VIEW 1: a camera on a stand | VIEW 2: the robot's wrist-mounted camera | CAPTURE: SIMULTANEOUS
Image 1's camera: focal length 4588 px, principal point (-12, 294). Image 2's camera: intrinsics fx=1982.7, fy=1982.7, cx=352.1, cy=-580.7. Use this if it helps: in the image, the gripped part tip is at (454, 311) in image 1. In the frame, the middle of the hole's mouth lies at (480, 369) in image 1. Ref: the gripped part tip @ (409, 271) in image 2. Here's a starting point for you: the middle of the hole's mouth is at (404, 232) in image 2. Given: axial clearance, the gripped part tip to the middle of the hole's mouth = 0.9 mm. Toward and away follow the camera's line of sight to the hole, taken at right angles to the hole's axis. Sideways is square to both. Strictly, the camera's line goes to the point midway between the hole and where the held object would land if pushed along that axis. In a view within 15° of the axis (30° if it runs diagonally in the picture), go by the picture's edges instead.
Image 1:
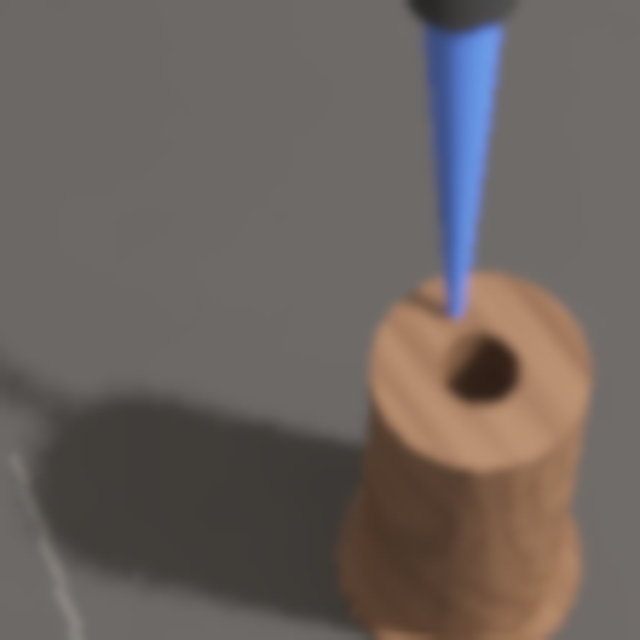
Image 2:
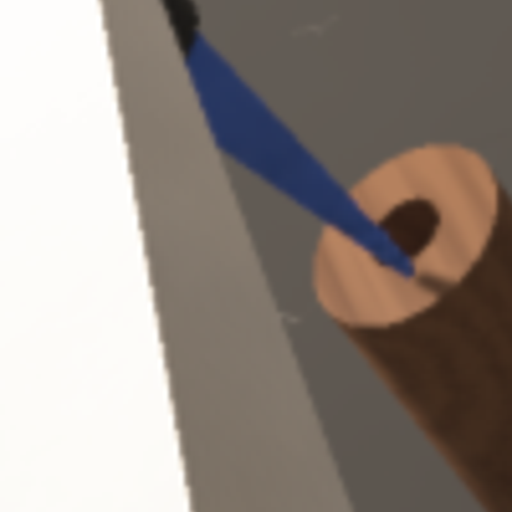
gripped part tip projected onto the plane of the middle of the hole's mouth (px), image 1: (454, 316)
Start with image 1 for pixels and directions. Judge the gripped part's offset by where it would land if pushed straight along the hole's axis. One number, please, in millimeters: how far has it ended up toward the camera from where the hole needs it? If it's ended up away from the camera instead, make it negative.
-5.0 mm
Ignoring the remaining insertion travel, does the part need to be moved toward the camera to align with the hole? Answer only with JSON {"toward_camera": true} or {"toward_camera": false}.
{"toward_camera": true}
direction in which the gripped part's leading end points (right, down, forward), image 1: [0.06, 0.64, 0.76]
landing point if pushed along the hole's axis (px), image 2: (414, 277)
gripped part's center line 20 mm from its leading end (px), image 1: (458, 163)
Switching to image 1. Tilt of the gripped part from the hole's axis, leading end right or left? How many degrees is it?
right, 3°
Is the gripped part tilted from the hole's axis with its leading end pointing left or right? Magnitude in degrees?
right, 3°
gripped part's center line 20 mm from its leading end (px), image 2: (291, 168)
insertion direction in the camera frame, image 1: [0.04, 0.45, 0.89]
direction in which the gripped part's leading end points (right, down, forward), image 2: [0.51, 0.67, 0.54]
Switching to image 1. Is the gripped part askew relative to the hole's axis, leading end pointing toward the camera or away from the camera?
toward
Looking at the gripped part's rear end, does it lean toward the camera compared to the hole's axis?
no
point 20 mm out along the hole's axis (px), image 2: (294, 86)
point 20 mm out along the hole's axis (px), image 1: (492, 267)
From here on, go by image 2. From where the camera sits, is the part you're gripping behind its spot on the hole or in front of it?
In front
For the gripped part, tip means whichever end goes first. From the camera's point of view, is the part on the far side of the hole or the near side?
The near side
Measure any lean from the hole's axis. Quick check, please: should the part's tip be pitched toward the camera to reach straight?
Yes
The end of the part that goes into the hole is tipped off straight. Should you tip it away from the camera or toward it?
toward
